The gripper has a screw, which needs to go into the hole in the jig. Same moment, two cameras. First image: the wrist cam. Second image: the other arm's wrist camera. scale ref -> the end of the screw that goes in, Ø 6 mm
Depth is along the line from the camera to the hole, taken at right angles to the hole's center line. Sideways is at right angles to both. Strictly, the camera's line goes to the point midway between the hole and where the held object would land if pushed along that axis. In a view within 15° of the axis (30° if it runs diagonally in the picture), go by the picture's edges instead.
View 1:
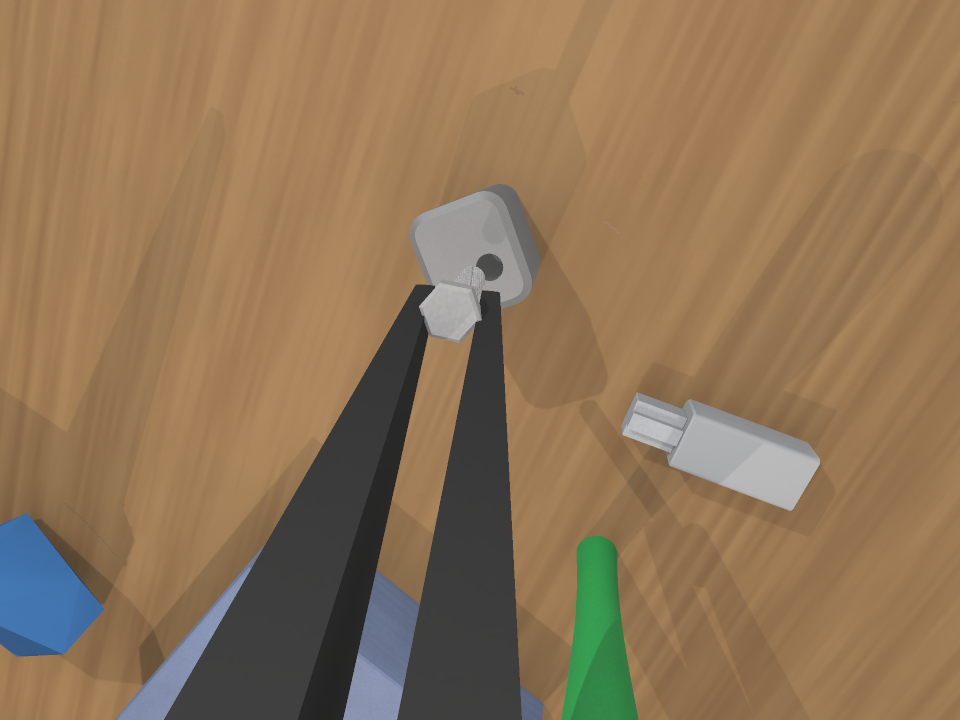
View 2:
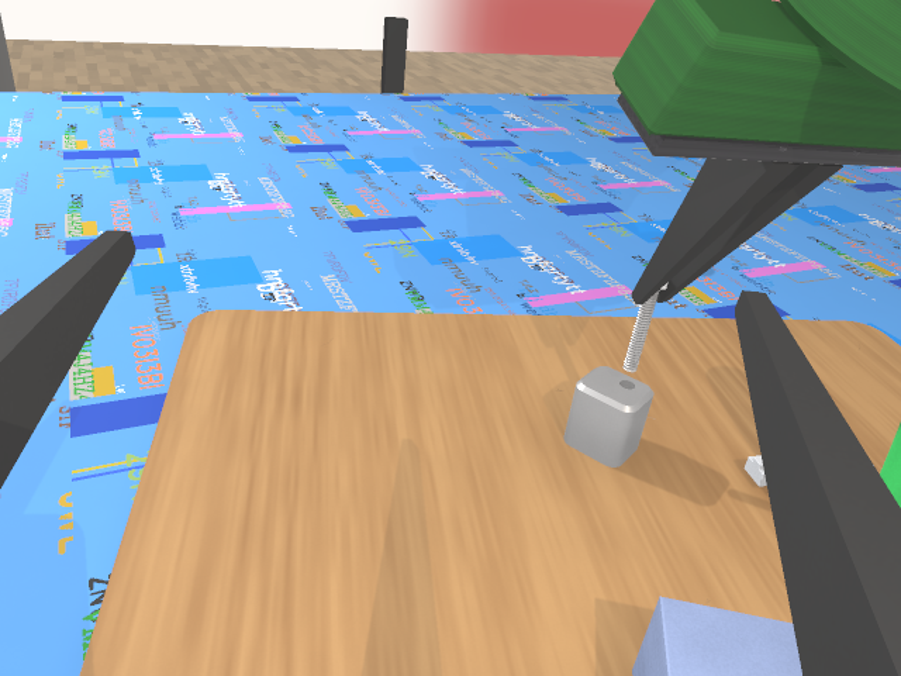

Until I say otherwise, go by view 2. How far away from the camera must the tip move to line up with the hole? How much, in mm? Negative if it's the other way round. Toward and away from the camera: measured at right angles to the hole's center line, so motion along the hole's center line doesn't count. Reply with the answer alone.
+2.6

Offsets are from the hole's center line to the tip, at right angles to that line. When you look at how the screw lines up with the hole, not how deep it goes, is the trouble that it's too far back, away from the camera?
No

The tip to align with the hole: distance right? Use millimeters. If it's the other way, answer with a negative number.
+0.9

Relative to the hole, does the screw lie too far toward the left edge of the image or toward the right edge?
It lies too far toward the left edge.

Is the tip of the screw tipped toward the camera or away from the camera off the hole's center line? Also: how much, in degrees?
Toward, 6 degrees

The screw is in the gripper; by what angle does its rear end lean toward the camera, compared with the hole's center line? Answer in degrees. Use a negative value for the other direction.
-6

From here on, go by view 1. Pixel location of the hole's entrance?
(489, 267)

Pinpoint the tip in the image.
(472, 278)

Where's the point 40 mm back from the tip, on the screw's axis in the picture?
(451, 310)

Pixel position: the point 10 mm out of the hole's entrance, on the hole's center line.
(483, 275)

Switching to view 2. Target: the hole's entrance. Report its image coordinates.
(627, 384)

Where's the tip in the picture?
(629, 369)

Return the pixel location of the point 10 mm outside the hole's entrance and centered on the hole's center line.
(632, 365)

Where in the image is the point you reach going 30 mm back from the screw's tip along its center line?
(648, 303)

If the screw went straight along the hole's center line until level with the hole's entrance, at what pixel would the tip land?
(624, 387)

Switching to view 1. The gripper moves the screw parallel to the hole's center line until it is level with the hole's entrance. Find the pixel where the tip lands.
(479, 271)

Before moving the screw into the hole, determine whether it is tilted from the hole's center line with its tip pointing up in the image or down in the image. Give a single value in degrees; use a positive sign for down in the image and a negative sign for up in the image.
+3

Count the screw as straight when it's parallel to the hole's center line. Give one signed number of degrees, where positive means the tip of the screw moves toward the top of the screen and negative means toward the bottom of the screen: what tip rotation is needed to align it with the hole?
3

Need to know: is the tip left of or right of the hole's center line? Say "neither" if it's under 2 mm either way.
Left

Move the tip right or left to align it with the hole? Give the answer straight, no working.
Right
